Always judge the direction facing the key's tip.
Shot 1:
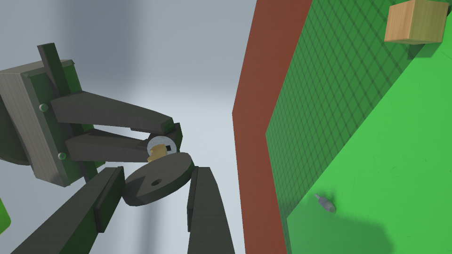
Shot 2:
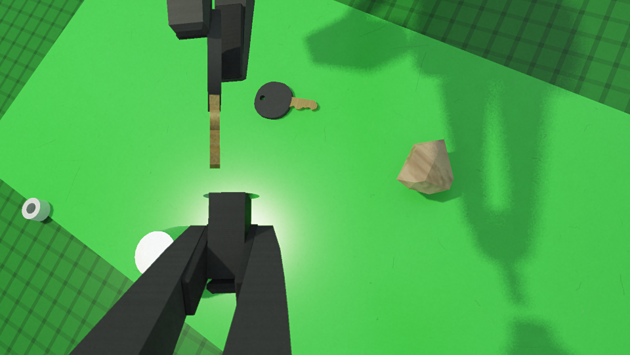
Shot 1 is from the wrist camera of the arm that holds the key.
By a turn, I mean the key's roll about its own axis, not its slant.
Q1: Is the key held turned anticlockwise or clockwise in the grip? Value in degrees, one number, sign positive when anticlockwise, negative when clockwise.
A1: -22
